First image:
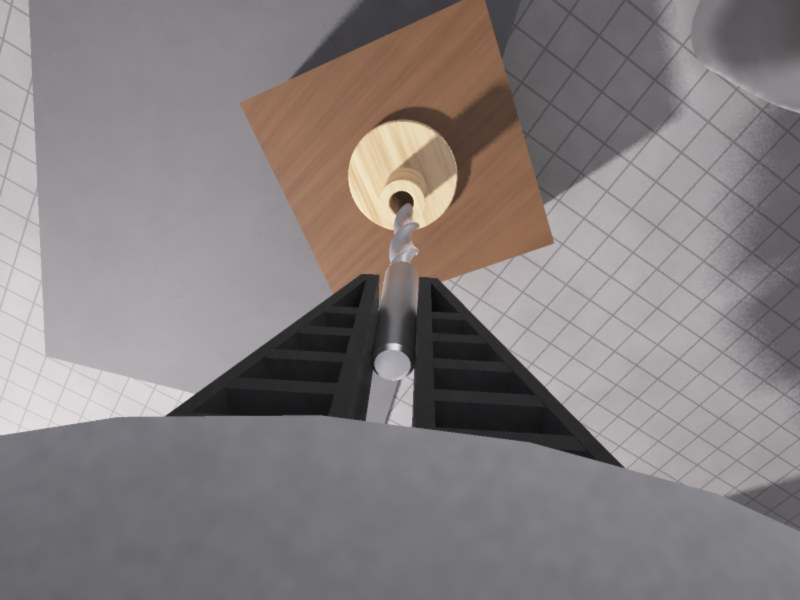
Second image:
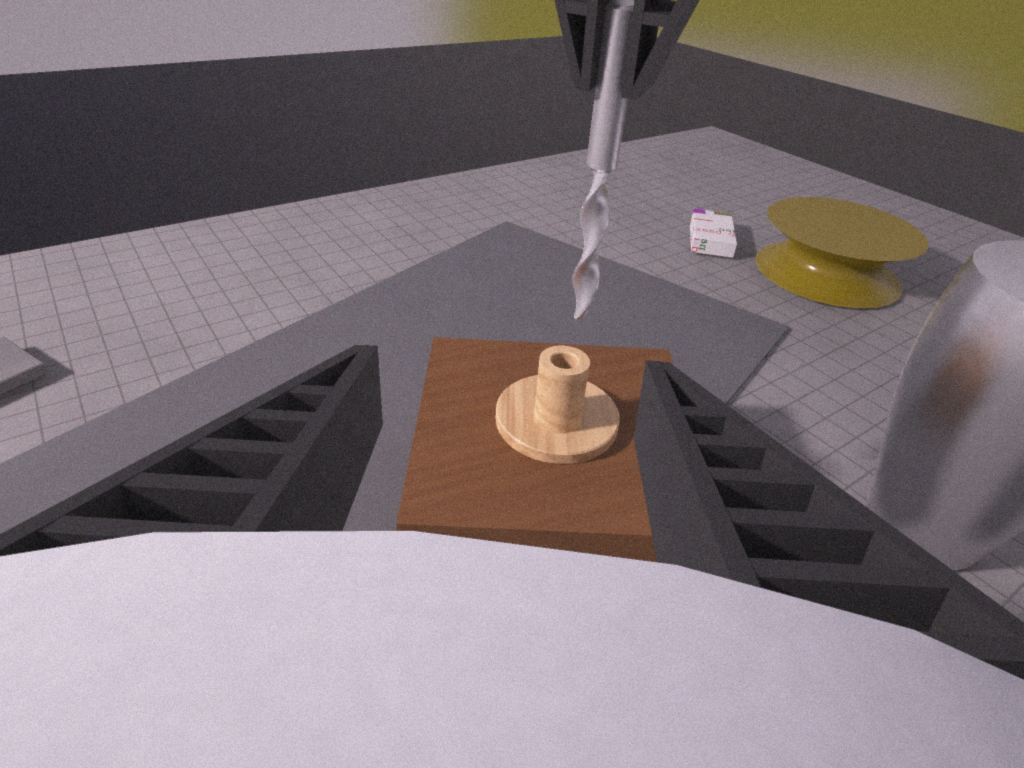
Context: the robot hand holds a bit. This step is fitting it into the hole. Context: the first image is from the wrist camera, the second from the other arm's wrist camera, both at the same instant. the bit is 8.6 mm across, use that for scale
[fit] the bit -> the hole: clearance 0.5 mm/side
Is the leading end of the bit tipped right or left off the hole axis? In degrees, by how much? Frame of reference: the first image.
1° left
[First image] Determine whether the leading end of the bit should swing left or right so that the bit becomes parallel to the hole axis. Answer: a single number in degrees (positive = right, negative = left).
1
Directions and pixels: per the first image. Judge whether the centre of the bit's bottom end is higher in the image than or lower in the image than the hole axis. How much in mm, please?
0.9 mm higher
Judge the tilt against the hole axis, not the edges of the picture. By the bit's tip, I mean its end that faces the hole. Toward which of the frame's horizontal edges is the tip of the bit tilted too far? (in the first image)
Toward the top edge
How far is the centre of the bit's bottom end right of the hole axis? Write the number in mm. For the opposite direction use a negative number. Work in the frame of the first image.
3.2
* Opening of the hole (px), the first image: (401, 203)
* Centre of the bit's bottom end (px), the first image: (407, 214)
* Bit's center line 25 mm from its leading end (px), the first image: (405, 241)
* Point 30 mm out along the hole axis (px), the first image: (396, 225)
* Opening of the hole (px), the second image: (564, 359)
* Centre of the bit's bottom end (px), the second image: (581, 312)
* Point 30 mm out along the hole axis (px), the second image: (574, 284)
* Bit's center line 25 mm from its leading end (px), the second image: (590, 244)
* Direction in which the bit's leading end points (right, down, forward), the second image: [-0.04, 0.75, 0.66]
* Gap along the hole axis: 19.9 mm
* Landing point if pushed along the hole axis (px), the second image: (574, 361)
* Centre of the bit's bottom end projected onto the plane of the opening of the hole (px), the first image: (410, 201)
